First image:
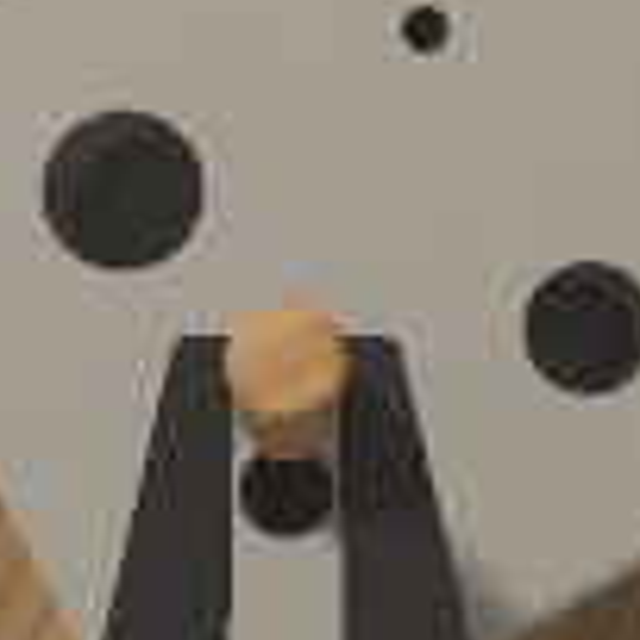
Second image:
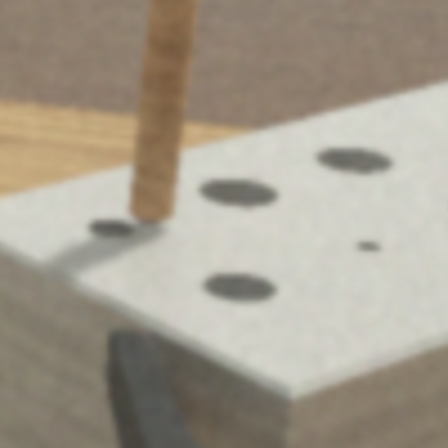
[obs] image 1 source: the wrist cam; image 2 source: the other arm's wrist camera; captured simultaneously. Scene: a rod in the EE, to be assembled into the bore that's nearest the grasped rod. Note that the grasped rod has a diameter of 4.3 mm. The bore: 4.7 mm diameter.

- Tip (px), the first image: [286, 415]
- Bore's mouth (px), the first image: [286, 491]
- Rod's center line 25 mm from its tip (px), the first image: [286, 394]
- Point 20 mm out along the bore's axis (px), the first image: [273, 495]
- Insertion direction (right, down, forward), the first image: [0.03, 0.08, 1.00]
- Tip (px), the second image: [150, 215]
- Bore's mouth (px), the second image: [111, 227]
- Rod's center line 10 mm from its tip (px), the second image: [161, 115]
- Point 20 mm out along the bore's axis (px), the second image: [124, 22]
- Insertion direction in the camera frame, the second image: [-0.01, 0.93, 0.38]
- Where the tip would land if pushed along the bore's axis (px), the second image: [150, 226]
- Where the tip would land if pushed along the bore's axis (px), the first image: [287, 415]
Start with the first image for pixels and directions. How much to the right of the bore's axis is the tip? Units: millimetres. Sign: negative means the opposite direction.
0
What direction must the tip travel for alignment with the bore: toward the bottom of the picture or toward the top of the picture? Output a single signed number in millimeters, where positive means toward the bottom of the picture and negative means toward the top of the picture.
4
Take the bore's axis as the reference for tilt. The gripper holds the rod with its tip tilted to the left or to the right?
The tip is tilted to the left.
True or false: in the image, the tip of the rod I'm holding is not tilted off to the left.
False
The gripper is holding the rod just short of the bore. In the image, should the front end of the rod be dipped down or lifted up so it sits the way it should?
up
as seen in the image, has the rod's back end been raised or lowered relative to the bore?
it's been raised.
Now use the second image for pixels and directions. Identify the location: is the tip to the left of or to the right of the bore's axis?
Right
